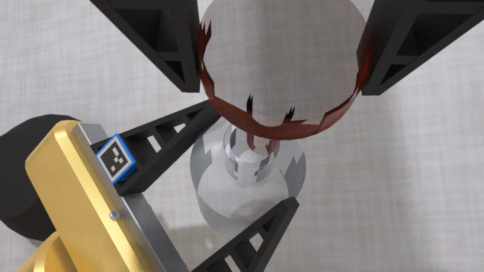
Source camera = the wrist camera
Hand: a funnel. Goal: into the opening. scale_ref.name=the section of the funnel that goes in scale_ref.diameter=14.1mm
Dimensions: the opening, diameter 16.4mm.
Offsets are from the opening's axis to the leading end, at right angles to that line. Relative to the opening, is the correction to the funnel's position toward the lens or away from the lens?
Away from the lens

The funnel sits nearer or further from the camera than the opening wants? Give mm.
Nearer, 2.5 mm.

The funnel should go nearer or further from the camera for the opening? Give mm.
Further, 2.5 mm.

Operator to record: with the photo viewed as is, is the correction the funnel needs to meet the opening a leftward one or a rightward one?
Leftward

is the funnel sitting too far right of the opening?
yes
